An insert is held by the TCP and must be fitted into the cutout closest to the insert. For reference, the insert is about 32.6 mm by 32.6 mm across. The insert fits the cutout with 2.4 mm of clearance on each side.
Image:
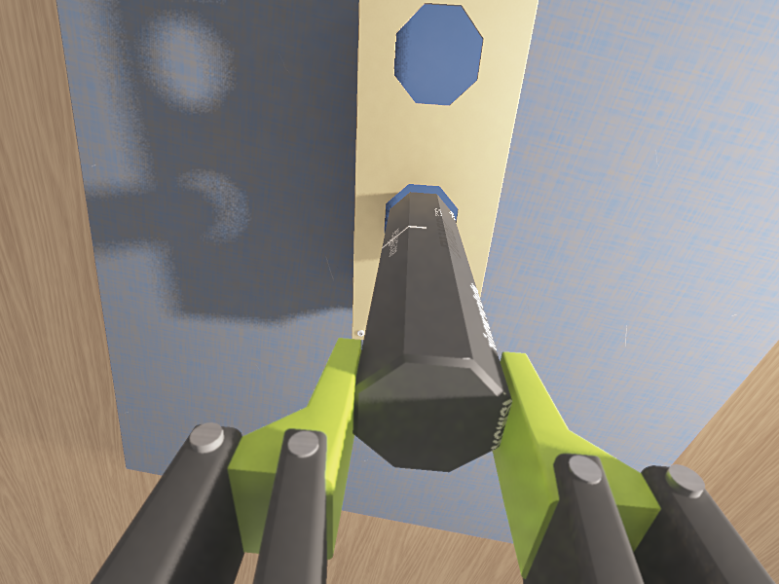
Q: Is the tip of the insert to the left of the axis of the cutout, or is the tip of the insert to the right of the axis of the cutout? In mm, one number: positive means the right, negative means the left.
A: -0.2

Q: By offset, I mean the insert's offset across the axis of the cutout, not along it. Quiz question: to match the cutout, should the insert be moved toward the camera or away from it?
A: Toward it

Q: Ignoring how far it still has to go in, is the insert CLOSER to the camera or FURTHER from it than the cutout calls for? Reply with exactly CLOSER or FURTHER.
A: FURTHER

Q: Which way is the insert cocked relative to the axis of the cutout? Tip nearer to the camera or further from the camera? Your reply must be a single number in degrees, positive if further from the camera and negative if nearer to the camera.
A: 0
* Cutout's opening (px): [420, 221]
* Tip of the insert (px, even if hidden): [420, 223]
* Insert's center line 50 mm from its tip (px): [421, 261]
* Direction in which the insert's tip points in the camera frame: [0.06, -0.46, 0.88]
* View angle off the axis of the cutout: 17°
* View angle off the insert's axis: 18°
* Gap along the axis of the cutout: 0.2 mm
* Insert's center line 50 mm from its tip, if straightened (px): [421, 261]
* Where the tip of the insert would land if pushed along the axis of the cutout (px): [420, 223]
